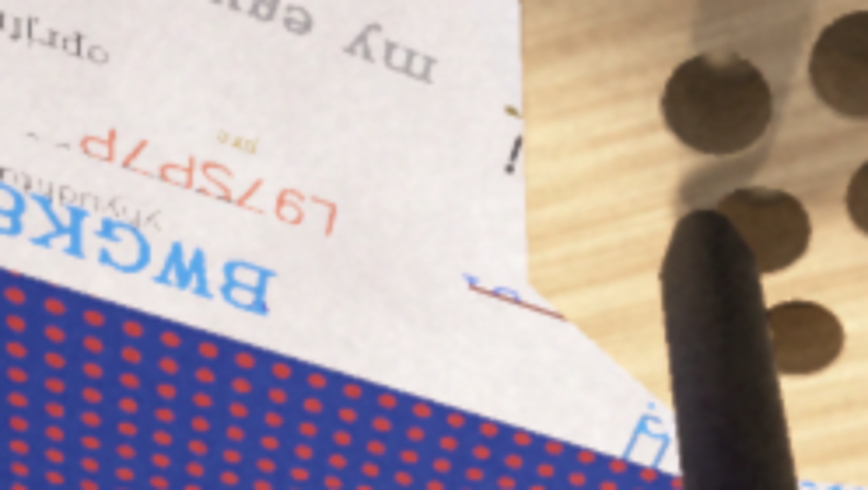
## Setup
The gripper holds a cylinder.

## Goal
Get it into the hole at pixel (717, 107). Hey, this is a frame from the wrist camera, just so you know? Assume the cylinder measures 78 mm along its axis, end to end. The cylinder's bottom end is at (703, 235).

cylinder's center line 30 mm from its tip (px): (728, 410)
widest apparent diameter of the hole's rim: 111 px
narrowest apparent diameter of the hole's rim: 101 px
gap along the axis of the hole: 3.5 mm
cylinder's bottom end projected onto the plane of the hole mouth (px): (704, 219)

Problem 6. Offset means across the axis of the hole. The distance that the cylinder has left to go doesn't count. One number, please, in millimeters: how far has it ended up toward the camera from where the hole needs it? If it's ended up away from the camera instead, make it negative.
-15.5 mm

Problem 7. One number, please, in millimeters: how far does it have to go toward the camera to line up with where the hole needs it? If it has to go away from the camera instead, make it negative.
+15.5 mm

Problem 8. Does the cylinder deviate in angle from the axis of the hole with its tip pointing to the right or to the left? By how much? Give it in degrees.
left, 7.8°

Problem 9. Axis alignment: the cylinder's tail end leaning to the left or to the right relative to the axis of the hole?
right

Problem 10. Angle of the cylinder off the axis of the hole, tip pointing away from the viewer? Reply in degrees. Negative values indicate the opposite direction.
-5.1
